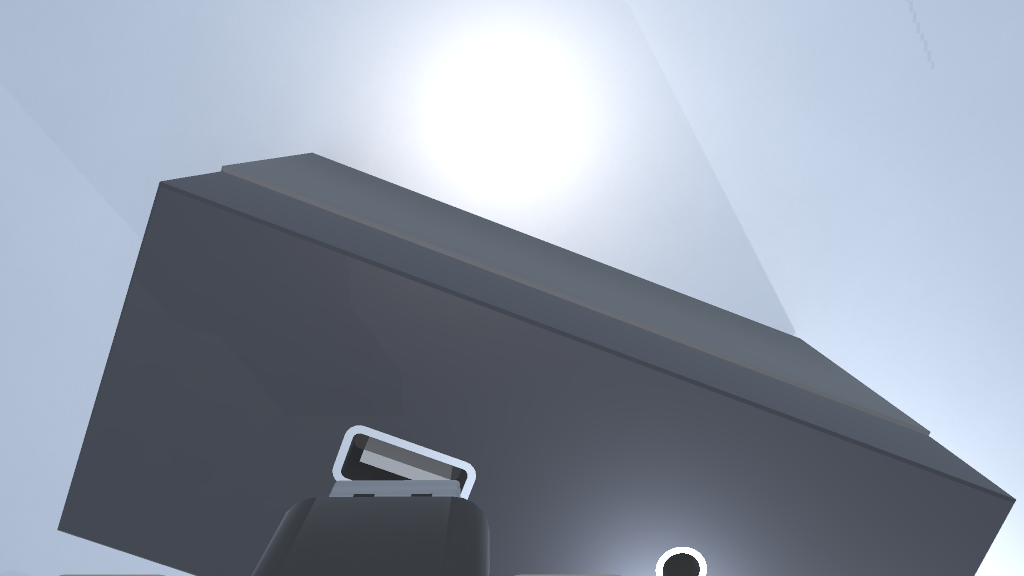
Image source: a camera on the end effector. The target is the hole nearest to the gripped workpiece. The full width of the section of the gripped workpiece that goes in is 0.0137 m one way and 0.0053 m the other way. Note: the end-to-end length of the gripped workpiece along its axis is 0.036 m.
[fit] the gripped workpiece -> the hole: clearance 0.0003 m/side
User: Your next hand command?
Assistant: Twist the gripped workpiece 21° clockwise, as seen from its tail end. Then push it straight in.
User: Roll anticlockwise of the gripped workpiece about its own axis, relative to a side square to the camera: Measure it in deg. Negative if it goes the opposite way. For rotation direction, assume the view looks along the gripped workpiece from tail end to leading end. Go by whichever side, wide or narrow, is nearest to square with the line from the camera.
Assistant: 16
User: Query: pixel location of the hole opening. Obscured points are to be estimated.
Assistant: (404, 473)
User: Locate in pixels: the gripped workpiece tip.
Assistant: (398, 501)
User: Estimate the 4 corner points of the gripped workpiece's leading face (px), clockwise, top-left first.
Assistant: (334, 479), (460, 478), (460, 523), (336, 524)
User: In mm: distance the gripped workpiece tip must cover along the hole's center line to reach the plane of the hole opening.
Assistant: 7 mm
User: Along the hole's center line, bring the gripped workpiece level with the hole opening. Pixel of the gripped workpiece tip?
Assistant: (405, 473)
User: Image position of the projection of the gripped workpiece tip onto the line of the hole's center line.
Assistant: (396, 501)
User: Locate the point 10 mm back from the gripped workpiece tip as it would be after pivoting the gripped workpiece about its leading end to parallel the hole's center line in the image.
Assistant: (385, 550)
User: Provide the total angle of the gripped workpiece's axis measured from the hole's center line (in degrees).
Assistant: 0°
